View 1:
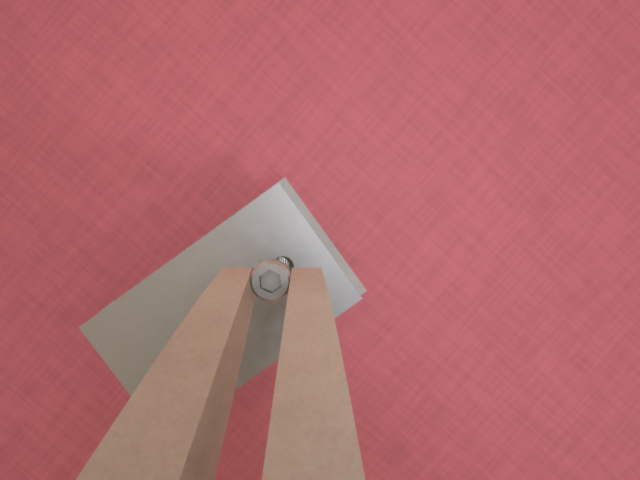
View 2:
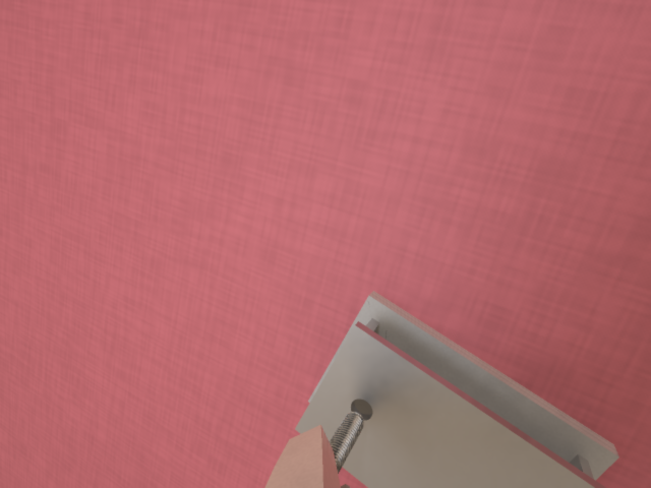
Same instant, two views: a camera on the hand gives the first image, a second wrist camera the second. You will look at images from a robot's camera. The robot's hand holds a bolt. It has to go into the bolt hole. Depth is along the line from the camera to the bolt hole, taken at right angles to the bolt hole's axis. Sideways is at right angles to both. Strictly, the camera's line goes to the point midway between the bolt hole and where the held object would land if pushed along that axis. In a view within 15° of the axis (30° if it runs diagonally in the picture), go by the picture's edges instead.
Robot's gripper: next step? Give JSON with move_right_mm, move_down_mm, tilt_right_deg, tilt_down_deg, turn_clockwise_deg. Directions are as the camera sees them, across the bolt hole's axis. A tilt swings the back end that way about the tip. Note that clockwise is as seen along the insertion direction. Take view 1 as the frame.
{"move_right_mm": 0.4, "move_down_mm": 0.7, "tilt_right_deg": -1, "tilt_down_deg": 0, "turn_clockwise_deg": 0}
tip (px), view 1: (280, 266)
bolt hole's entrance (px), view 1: (282, 267)
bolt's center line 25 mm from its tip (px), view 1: (272, 278)
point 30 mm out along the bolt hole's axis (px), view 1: (272, 281)
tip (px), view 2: (355, 420)
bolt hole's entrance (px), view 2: (361, 409)
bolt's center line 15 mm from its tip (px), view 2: (335, 453)
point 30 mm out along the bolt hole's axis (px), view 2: (321, 480)
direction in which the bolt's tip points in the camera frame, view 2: [0.40, -0.15, 0.90]
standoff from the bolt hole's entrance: 5 mm
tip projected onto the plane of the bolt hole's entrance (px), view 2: (360, 411)
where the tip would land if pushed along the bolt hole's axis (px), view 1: (281, 265)
